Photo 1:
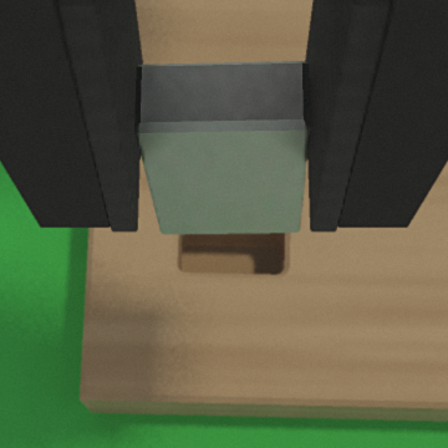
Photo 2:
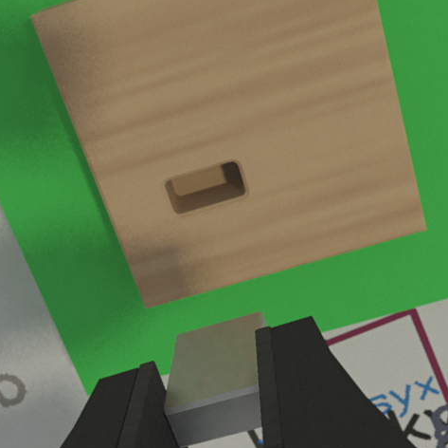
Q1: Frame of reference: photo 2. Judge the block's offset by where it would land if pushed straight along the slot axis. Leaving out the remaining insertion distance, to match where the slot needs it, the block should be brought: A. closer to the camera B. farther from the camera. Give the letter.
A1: A
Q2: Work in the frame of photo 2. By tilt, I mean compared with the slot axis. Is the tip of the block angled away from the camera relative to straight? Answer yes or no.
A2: yes
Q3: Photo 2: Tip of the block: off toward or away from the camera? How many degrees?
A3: Away, 3.4°
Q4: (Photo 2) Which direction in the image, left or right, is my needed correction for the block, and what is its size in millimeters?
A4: Left, 2.7 mm
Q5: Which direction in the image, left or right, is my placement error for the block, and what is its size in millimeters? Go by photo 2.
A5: Right, 2.7 mm
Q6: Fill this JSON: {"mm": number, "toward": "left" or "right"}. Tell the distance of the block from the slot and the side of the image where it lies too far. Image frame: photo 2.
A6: {"mm": 2.7, "toward": "right"}
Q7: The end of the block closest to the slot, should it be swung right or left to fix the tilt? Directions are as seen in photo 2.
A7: It should be swung left.
